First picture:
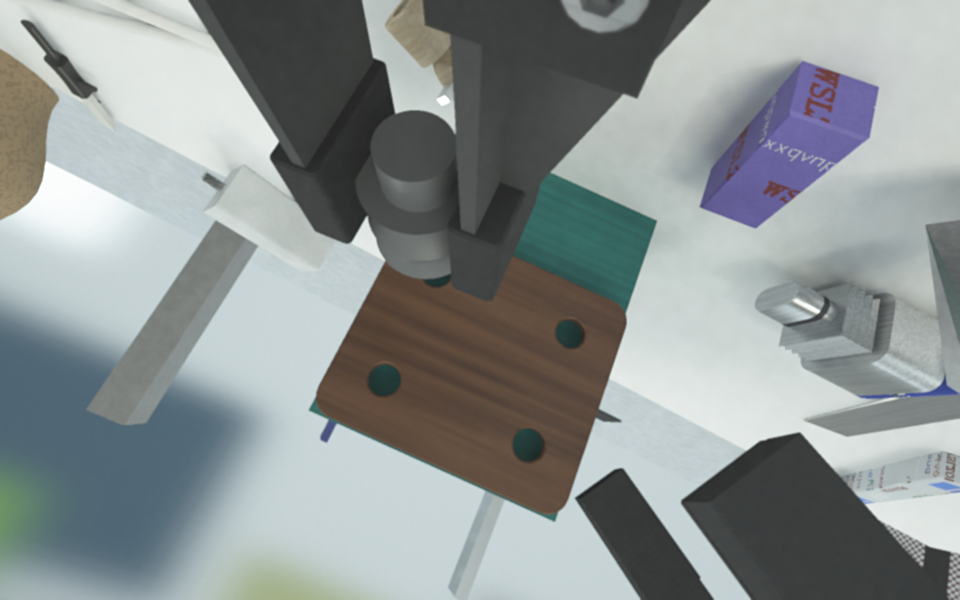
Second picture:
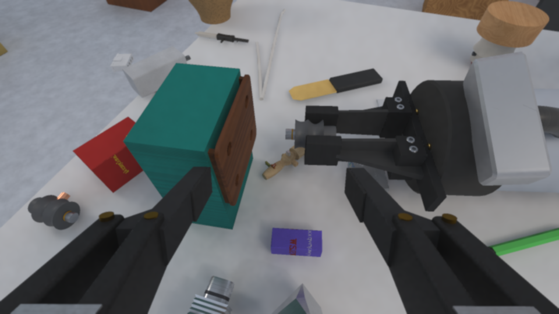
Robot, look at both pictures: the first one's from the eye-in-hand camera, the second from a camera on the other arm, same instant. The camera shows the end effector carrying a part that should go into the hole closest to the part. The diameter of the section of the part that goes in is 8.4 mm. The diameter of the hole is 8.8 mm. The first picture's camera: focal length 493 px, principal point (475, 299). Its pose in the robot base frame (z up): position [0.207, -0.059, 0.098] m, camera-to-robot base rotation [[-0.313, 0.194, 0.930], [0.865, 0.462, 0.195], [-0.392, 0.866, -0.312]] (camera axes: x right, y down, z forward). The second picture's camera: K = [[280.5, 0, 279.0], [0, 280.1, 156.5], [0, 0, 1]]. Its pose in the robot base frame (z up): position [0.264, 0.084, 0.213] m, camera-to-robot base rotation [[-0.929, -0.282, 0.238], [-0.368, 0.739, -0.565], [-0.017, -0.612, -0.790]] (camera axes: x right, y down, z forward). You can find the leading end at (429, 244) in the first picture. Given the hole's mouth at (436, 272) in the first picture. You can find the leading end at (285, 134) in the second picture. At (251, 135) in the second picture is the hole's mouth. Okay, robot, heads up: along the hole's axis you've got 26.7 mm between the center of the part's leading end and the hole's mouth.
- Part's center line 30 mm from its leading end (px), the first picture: (417, 170)
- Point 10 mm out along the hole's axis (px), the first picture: (438, 259)
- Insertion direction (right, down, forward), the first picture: [-0.13, 0.28, 0.95]
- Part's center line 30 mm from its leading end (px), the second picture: (325, 135)
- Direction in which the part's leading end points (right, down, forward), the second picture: [-1.00, -0.03, 0.05]
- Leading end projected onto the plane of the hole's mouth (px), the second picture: (251, 130)
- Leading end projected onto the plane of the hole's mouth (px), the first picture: (425, 280)
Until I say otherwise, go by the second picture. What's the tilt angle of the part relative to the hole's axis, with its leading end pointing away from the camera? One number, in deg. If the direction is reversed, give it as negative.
-4.5
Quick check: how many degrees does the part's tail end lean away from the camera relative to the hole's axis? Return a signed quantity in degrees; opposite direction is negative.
+4.5
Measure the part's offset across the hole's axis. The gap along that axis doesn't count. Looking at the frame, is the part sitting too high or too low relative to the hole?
Too high
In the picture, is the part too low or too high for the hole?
It's too high in the picture.
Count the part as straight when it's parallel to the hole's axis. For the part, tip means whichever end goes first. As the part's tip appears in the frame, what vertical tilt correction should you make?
Tip tilted up
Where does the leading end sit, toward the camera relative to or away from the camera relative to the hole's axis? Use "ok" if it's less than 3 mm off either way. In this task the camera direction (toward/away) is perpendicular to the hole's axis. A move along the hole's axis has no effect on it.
ok
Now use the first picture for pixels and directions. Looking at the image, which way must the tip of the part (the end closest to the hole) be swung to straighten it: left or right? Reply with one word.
left
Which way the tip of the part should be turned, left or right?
It should be turned to the left.
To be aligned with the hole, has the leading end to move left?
No
